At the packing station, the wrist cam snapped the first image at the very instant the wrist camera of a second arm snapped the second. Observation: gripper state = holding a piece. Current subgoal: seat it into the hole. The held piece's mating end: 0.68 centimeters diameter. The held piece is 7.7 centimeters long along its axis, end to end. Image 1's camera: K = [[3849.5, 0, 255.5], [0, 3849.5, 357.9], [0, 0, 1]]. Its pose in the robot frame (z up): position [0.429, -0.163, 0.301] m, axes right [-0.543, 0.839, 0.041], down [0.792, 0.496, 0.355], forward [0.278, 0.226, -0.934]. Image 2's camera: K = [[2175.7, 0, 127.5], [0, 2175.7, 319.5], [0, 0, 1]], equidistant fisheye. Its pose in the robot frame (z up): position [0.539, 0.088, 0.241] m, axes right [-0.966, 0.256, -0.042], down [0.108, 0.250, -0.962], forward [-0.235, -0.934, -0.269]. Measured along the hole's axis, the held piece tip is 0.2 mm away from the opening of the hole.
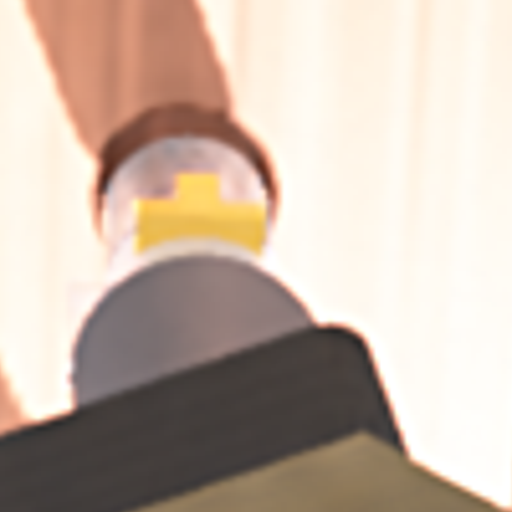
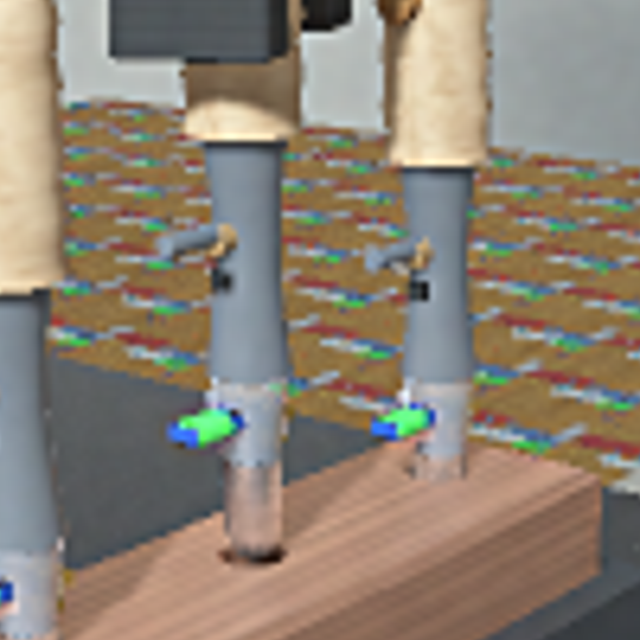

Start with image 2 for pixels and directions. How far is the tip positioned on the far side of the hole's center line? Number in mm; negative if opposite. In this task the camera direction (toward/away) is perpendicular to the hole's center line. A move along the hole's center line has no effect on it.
0
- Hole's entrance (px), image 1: (184, 195)
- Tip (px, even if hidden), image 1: (184, 193)
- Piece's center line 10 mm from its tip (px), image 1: (191, 273)
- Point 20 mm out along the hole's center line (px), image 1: (197, 366)
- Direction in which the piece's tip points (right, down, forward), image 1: [-0.04, -0.35, 0.93]
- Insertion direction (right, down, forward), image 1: [-0.04, -0.36, 0.93]
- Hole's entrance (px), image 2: (253, 553)
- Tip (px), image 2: (253, 552)
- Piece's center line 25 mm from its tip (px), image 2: (249, 342)
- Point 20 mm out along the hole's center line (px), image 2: (249, 387)
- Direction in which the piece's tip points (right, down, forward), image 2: [0.04, 0.96, 0.27]
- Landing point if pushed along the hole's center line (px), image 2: (253, 553)
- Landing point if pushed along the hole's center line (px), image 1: (184, 192)
